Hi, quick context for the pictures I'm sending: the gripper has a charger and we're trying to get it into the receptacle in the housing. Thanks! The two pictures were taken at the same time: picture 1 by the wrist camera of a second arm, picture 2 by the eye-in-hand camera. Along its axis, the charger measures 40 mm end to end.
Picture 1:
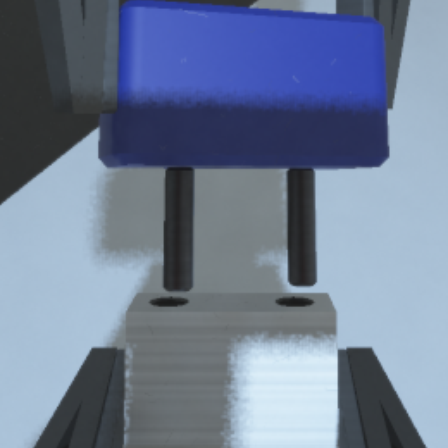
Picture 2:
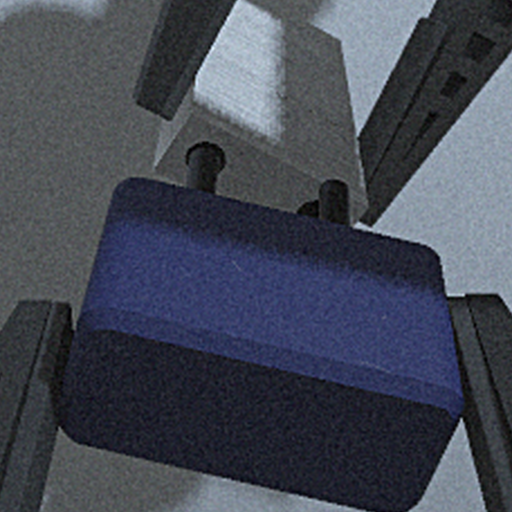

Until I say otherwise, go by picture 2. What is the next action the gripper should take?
Swing the charger's rear end 3 degrees right and 5 degrees toward the camera, pivoting on its tip. Twist it 17 degrees clockwise, as seen from its rear end. Shift the charger 1.2 mm left and 4.9 mm away from the camera. Then guide it straight in.
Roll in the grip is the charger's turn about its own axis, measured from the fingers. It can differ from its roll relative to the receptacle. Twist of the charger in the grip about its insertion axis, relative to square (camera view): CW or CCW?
CW
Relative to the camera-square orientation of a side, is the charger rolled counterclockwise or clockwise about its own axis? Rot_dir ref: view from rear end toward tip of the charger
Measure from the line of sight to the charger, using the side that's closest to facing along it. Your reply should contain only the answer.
clockwise
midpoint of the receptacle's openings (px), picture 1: (231, 301)
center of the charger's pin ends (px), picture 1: (241, 287)
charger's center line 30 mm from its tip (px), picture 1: (241, 83)
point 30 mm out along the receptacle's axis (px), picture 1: (232, 103)
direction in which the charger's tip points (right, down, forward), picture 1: [0.00, 0.98, -0.20]
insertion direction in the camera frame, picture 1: [0.00, 0.99, -0.11]
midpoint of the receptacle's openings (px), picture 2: (261, 188)
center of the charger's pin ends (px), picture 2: (269, 173)
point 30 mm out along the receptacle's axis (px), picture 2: (261, 344)
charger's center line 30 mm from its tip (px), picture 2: (258, 348)
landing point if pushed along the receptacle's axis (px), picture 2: (269, 160)
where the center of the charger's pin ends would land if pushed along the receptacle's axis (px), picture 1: (241, 310)
